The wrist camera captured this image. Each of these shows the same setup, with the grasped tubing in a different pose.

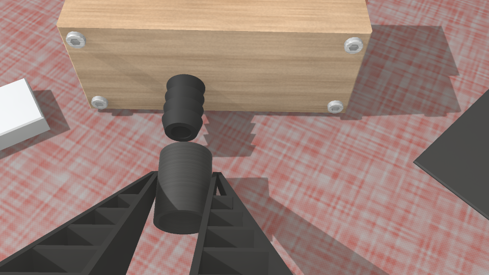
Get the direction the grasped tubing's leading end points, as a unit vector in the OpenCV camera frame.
[-0.03, -0.81, 0.58]

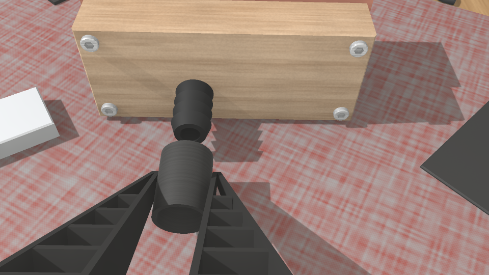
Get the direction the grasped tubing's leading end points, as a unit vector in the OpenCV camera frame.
[0.00, -0.76, 0.65]

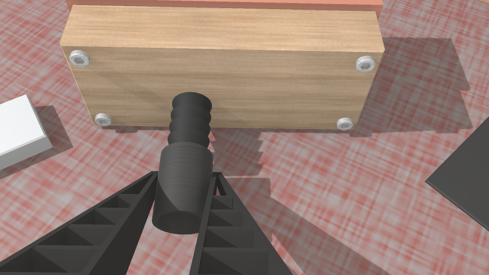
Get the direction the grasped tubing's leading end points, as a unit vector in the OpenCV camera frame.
[0.01, -0.82, 0.58]

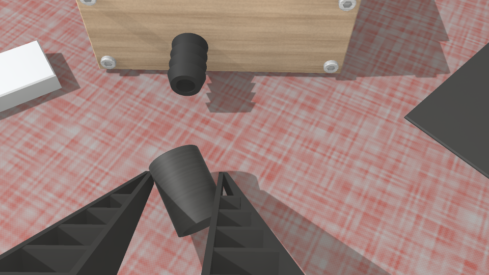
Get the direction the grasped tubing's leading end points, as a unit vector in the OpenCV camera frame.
[-0.44, -0.85, 0.28]

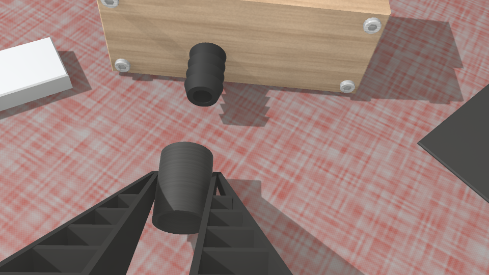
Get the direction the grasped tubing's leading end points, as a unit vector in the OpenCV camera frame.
[0.01, -0.82, 0.58]

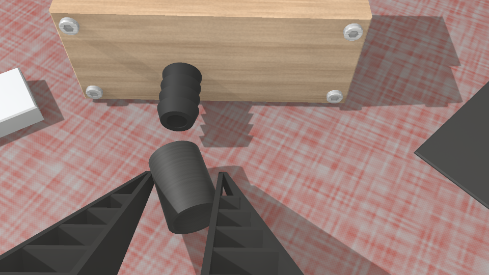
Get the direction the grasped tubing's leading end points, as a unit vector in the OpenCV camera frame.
[-0.36, -0.76, 0.54]

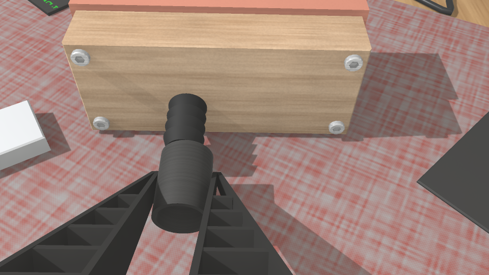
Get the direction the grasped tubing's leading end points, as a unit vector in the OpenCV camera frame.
[0.00, -0.75, 0.66]

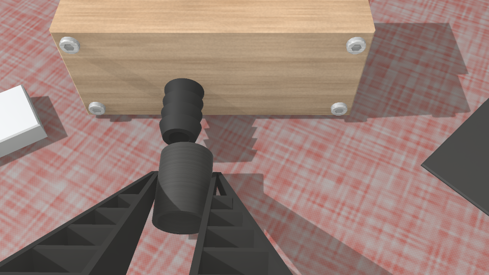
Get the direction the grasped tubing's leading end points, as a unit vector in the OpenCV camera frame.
[0.01, -0.82, 0.57]
